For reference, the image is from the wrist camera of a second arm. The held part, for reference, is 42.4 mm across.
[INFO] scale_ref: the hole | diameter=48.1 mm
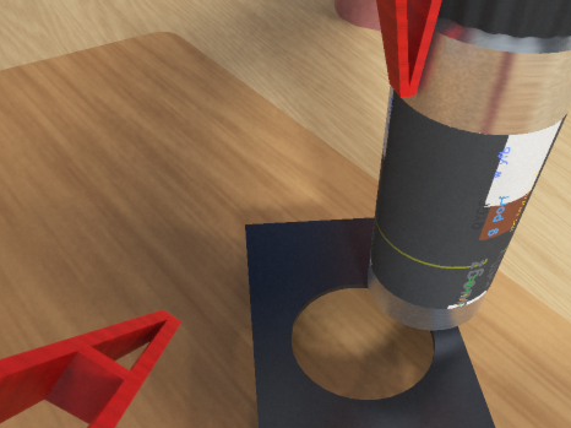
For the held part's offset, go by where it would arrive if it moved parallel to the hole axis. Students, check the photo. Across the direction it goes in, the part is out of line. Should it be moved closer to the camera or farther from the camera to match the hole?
Closer
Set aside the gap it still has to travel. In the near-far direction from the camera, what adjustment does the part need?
Move it nearer the camera.
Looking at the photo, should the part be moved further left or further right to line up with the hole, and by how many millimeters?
Further left, 16.9 mm
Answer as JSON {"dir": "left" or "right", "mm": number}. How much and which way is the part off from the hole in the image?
{"dir": "right", "mm": 16.9}
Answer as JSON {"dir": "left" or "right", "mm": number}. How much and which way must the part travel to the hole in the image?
{"dir": "left", "mm": 16.9}
